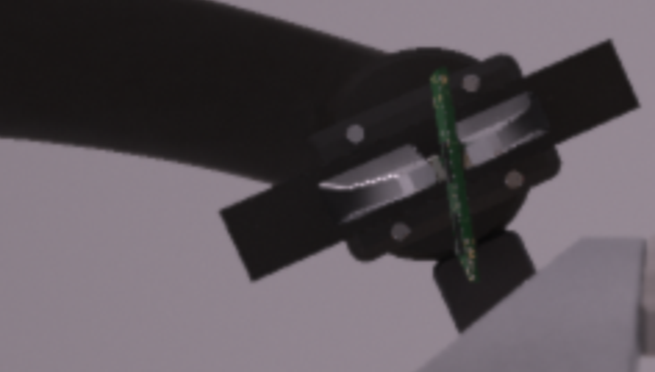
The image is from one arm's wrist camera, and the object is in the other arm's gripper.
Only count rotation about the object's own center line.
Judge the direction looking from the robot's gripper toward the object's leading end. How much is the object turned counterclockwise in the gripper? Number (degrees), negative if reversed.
15

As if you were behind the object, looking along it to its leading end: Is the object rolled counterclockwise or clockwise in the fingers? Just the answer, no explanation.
counterclockwise
